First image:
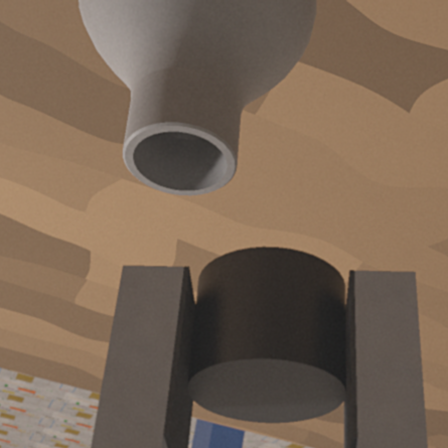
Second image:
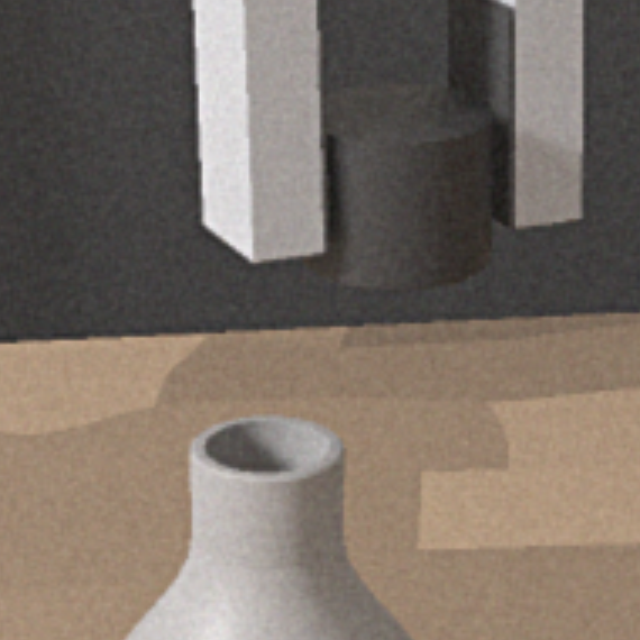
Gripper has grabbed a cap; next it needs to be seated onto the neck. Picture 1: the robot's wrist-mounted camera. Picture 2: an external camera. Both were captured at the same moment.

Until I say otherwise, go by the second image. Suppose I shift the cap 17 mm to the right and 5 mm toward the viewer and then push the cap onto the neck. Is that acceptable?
Not yet. That move goes the wrong way. Shift the cap 17 mm to the left and 5 mm toward the viewer. Then push it straight on.
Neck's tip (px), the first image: (180, 162)
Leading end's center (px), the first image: (272, 286)
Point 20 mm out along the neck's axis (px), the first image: (169, 253)
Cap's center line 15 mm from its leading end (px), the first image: (268, 365)
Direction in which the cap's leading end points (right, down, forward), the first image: [0.02, -0.87, 0.50]
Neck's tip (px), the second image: (267, 446)
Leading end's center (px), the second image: (395, 257)
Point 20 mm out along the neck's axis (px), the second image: (266, 309)
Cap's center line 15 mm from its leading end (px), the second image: (397, 149)
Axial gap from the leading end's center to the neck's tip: 25 mm
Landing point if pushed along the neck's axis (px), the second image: (393, 430)
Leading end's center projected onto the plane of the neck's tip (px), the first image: (277, 169)
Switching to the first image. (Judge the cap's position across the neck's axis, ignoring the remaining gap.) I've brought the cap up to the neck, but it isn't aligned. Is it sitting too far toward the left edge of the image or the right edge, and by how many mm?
The right edge, 18 mm
